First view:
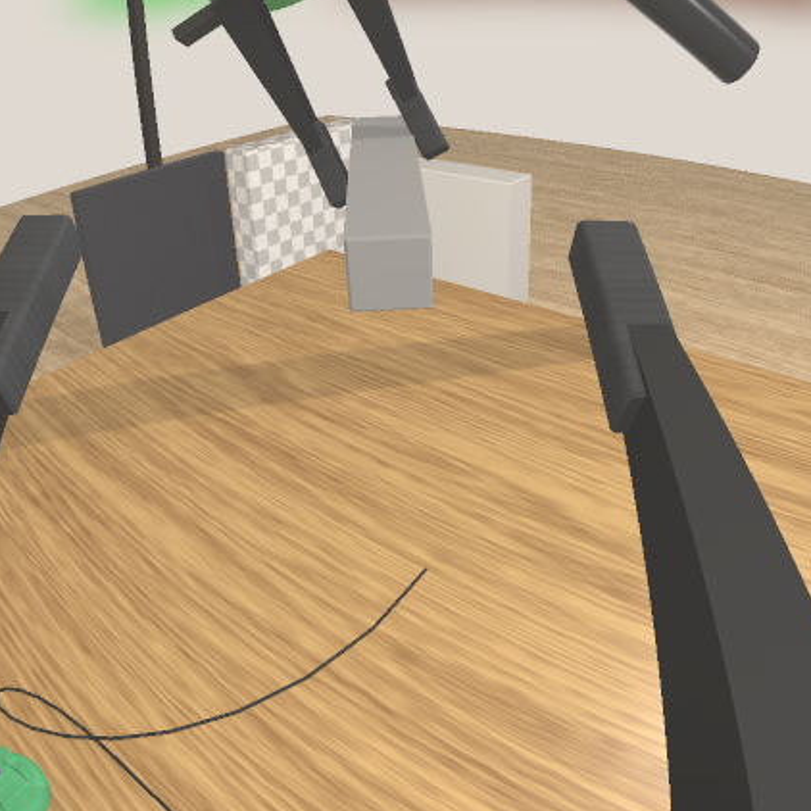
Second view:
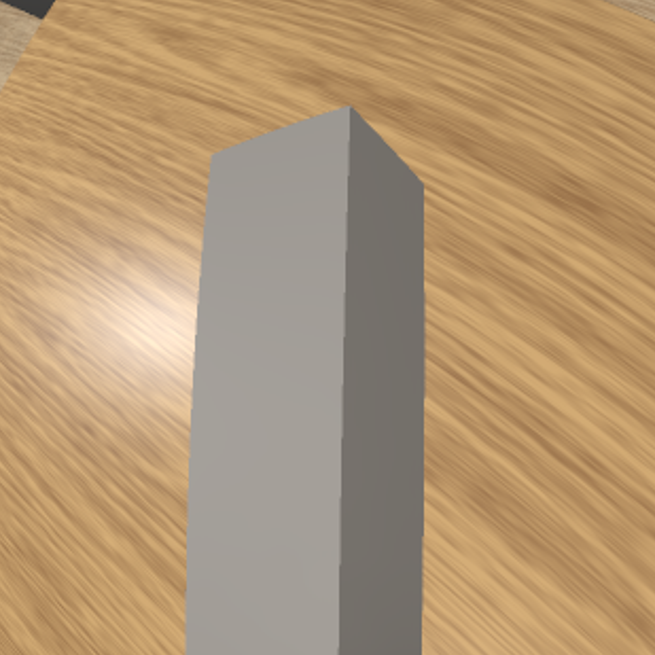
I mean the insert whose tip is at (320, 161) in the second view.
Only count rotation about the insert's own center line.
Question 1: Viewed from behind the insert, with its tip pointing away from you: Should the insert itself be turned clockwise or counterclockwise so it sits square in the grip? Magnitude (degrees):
clockwise, 27°

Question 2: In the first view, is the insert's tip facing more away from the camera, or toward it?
toward

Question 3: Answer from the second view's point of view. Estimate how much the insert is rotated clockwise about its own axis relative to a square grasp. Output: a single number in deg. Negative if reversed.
-27

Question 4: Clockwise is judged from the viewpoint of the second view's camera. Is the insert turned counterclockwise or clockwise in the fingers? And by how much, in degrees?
counterclockwise, 27°
